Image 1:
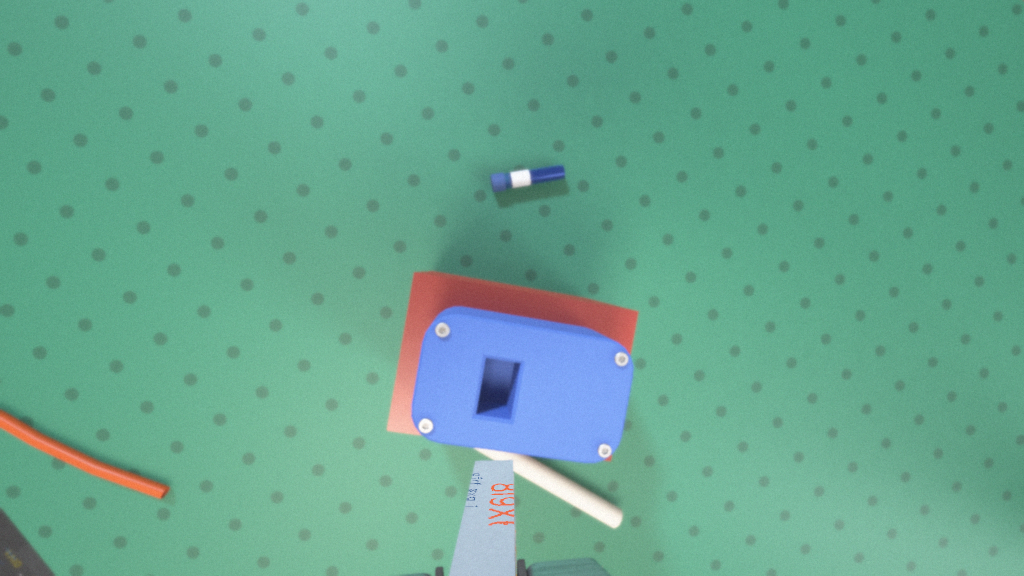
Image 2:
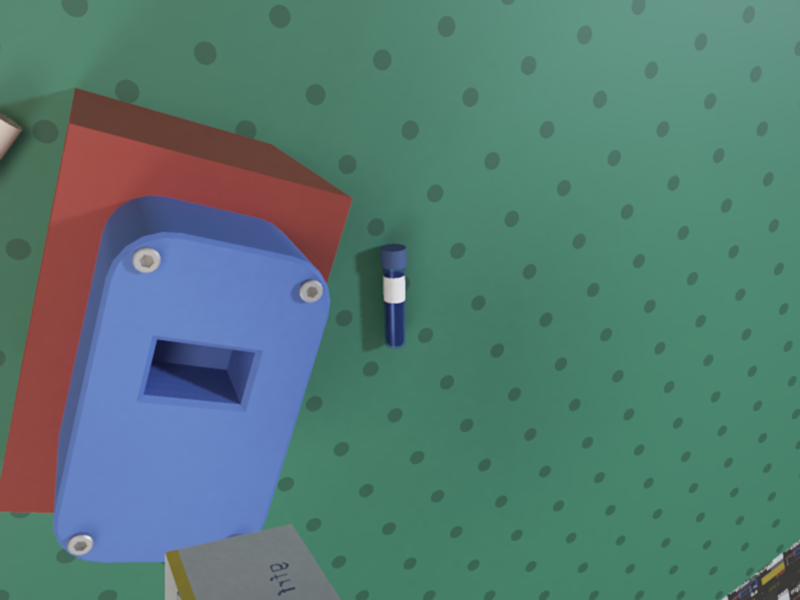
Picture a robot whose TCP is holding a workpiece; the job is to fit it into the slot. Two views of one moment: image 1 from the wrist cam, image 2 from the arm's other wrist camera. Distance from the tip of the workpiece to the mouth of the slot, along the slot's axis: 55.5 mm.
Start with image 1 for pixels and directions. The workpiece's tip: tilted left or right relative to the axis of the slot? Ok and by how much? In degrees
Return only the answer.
right, 4°
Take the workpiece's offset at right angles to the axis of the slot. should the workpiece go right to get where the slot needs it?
yes
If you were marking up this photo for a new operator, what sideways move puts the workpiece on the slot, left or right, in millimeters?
Right, 4.9 mm
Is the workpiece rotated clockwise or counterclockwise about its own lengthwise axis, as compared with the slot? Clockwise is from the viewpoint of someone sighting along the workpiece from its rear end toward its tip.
counterclockwise
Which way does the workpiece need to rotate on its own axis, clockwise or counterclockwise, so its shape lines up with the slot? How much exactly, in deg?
clockwise, 12°
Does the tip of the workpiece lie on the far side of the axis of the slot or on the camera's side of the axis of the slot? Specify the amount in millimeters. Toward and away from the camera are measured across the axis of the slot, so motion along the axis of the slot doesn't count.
far side, 4.3 mm
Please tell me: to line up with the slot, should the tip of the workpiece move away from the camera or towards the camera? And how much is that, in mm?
towards, 4.3 mm
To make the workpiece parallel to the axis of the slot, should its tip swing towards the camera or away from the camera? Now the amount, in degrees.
towards, 6°
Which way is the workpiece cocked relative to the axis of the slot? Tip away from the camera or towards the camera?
away
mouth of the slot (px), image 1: (498,389)
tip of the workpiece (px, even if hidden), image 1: (495,496)
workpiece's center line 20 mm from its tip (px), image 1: (490,556)
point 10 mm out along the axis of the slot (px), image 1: (500,399)
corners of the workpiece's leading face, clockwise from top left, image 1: (480,463), (508,462), (511,529), (482,530)
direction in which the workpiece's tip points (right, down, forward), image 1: [0.00, 0.04, 1.00]
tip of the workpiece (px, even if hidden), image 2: (228,560)
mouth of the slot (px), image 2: (201,375)
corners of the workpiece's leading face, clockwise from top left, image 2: (171,552), (281,528), (280,568), (171,595)
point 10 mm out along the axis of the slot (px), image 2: (209,400)
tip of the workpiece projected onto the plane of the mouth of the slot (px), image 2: (174,356)
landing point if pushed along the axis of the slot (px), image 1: (485,405)
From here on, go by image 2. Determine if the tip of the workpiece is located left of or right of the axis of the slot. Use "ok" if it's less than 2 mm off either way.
left
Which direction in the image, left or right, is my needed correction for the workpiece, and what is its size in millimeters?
Right, 3.6 mm
